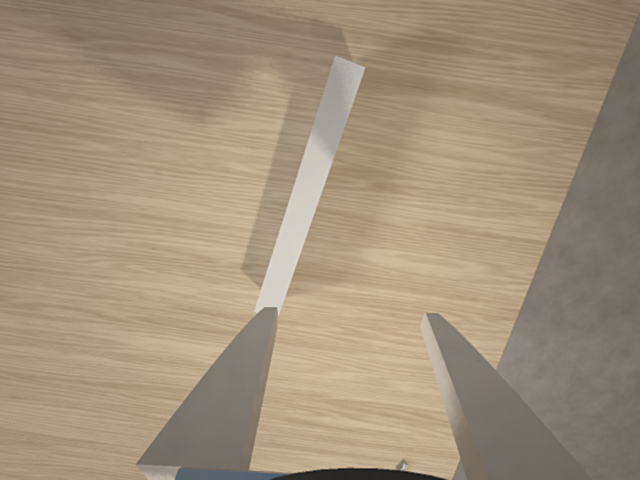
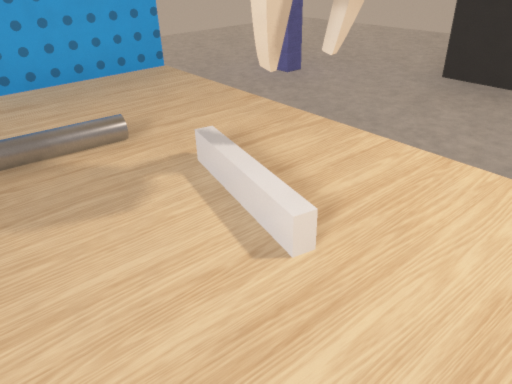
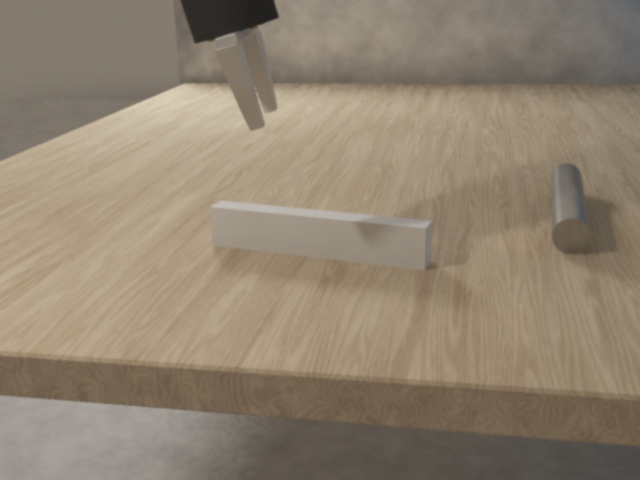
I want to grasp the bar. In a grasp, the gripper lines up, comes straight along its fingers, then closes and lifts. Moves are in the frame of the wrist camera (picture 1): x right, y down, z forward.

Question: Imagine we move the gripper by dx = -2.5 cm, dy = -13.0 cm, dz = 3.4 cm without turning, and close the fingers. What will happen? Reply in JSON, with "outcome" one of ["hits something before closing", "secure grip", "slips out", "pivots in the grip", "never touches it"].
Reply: {"outcome": "never touches it"}

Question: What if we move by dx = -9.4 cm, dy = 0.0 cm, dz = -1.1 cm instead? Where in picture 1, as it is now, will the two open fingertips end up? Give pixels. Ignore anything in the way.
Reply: (31, 321) and (186, 327)

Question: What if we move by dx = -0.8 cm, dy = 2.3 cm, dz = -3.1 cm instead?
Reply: (239, 412) and (433, 421)
